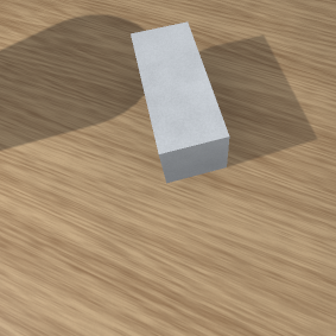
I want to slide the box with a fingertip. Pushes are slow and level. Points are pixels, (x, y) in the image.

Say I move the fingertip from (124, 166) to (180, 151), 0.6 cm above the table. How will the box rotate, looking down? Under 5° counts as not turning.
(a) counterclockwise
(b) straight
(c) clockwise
a
